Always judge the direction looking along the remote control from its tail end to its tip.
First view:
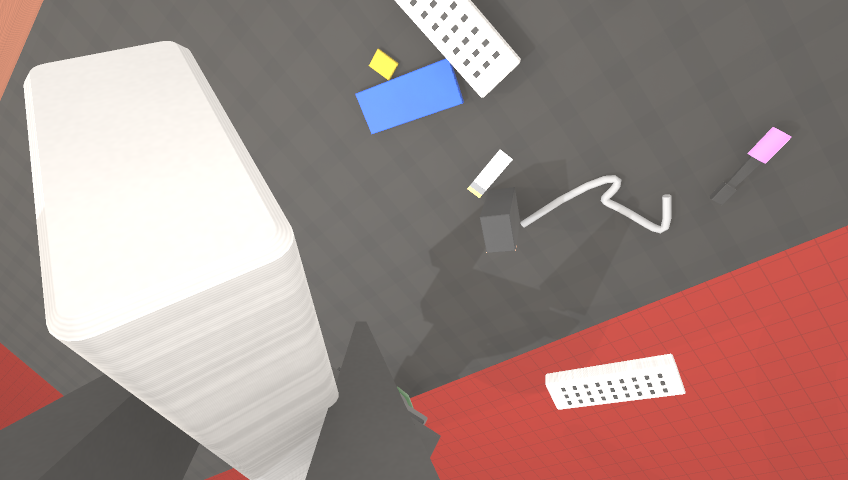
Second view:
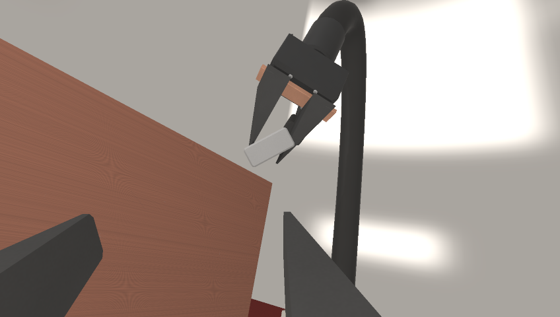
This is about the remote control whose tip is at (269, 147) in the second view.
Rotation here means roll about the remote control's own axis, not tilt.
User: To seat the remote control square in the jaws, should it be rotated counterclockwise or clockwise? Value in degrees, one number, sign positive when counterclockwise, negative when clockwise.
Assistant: -32

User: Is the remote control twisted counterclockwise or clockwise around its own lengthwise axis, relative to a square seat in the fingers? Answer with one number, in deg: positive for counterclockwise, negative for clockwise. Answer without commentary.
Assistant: 32

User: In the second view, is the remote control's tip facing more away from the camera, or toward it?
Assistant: toward
